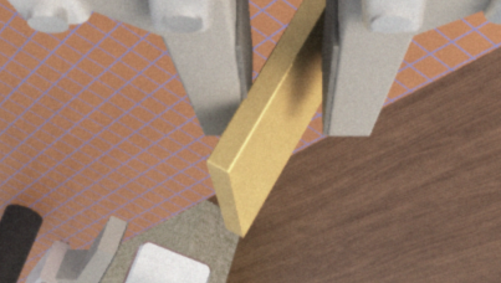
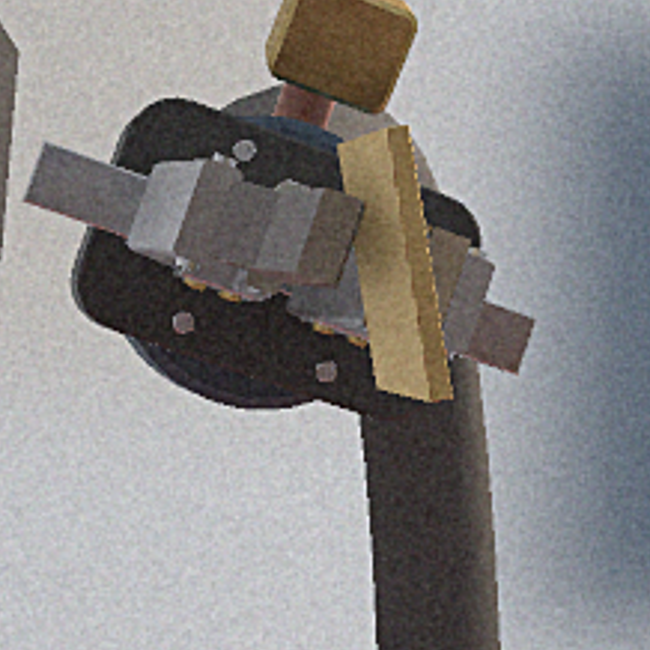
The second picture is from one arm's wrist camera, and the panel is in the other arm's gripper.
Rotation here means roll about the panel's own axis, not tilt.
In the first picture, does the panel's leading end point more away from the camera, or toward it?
away
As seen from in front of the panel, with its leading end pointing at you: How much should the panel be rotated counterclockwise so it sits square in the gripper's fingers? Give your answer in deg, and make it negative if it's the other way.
-29
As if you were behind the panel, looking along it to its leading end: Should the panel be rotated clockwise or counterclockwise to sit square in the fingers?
counterclockwise
